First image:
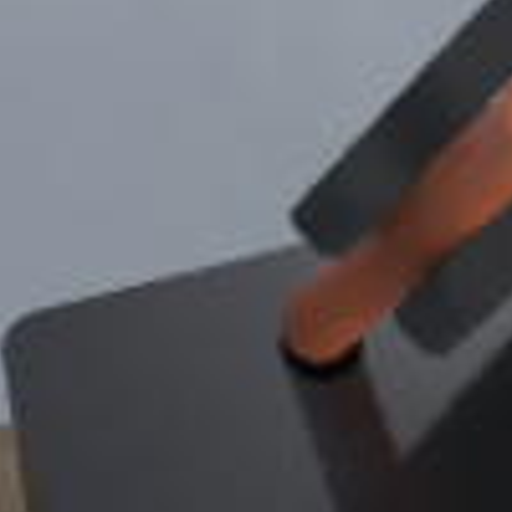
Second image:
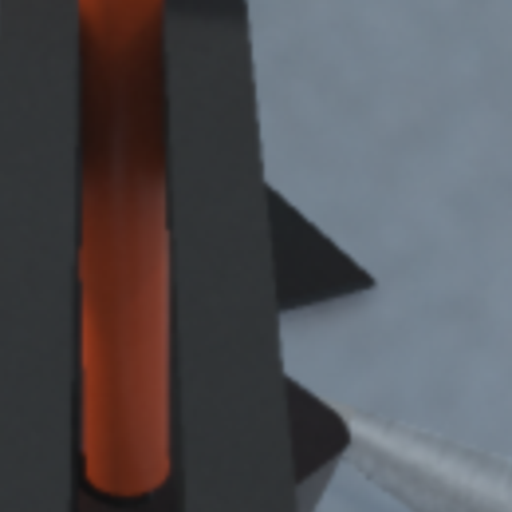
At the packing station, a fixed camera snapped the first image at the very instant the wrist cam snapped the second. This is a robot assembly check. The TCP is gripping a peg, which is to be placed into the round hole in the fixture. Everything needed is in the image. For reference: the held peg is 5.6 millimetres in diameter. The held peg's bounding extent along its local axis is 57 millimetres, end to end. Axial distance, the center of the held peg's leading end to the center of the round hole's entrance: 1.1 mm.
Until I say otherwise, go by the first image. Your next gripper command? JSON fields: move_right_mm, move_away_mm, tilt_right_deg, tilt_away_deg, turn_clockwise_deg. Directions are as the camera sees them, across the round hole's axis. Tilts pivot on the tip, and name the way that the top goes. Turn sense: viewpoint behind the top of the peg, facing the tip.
{"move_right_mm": 0.3, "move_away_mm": -0.9, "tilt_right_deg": -16, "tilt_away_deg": 14, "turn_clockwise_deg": 0}

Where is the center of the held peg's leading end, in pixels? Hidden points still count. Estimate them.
(316, 326)

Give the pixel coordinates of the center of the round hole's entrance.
(321, 343)

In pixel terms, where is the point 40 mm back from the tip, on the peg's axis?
(470, 180)

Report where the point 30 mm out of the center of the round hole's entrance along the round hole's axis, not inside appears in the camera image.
(309, 144)

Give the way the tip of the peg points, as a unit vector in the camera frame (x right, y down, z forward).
[-0.32, 0.16, 0.93]

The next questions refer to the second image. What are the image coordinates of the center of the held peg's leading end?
(127, 471)

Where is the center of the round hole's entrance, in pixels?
(109, 475)

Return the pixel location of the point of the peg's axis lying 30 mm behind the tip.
(122, 90)

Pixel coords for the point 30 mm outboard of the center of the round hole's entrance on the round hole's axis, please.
(277, 117)

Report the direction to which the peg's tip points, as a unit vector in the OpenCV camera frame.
[0.01, 0.87, 0.50]

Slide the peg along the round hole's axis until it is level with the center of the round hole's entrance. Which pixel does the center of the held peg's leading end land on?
(121, 483)

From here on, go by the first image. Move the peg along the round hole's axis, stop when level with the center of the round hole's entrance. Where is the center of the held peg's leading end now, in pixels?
(316, 332)
